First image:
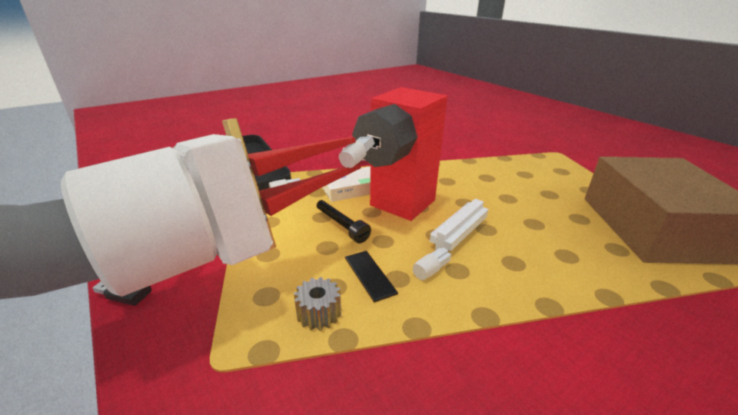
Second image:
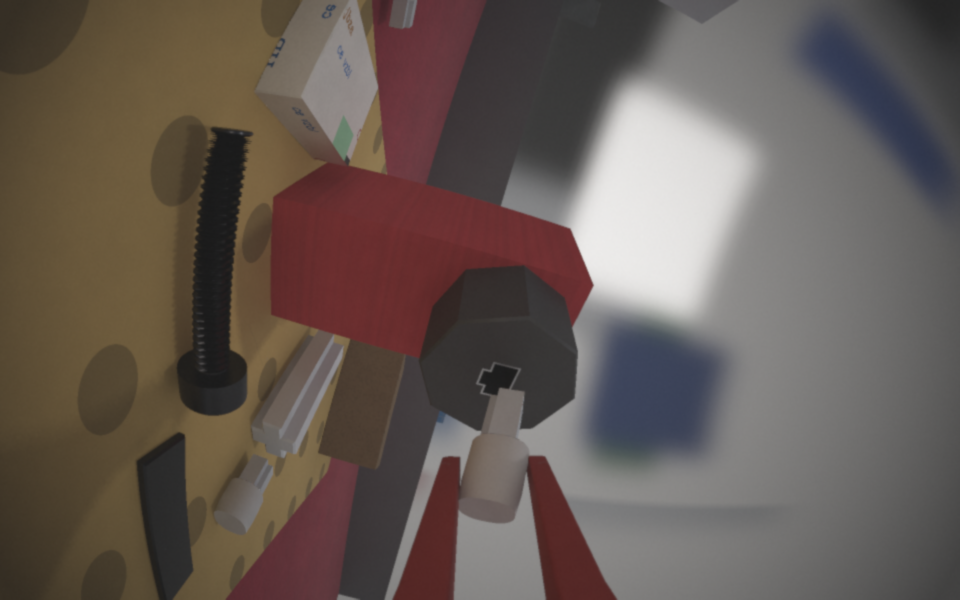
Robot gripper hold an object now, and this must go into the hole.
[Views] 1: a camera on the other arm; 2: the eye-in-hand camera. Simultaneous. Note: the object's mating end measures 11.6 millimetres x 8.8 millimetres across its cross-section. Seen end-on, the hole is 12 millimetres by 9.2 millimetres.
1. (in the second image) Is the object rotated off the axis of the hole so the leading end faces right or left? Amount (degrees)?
Right, 10°

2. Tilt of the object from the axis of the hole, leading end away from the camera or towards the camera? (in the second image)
Towards

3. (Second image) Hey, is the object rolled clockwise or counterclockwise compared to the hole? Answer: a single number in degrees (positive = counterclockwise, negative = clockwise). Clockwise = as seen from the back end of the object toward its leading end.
17

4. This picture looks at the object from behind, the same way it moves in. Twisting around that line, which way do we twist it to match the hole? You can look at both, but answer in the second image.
Clockwise.
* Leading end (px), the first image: (367, 140)
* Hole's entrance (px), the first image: (373, 141)
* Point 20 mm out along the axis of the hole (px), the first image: (359, 148)
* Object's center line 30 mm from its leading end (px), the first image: (348, 158)
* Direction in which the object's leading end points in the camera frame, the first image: [0.47, -0.58, 0.67]
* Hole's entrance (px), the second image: (500, 381)
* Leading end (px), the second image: (511, 403)
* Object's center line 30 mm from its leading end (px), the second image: (488, 502)
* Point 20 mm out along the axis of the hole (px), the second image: (499, 436)
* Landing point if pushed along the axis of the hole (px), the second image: (510, 382)
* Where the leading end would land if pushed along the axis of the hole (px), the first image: (373, 137)
